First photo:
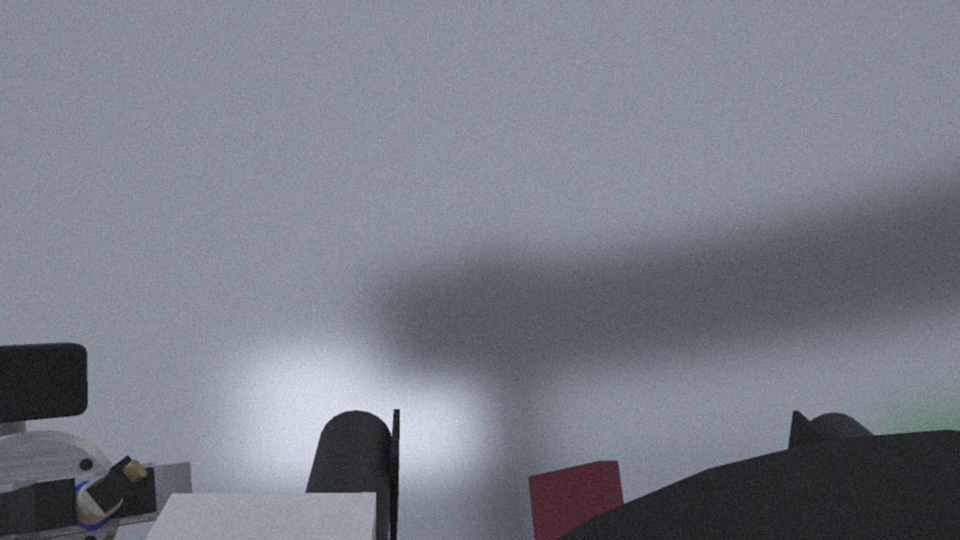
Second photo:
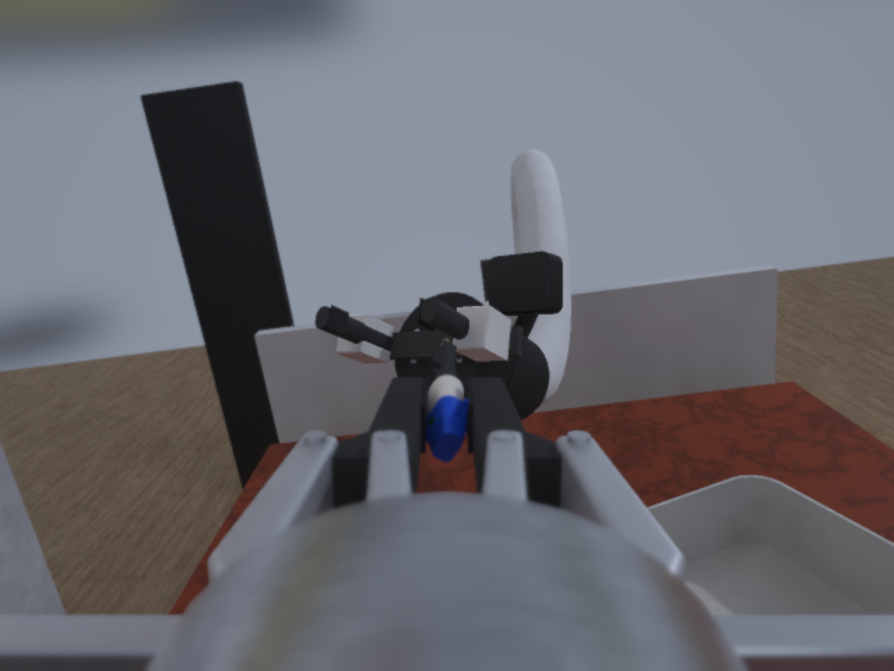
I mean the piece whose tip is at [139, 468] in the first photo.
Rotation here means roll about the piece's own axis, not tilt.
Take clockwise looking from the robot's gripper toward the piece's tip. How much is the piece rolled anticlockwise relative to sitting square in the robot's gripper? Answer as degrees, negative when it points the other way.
-32

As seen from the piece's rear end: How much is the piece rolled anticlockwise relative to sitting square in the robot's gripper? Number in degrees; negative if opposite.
-32

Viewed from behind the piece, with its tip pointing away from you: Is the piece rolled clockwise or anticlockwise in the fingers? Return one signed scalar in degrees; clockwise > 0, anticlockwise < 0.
32
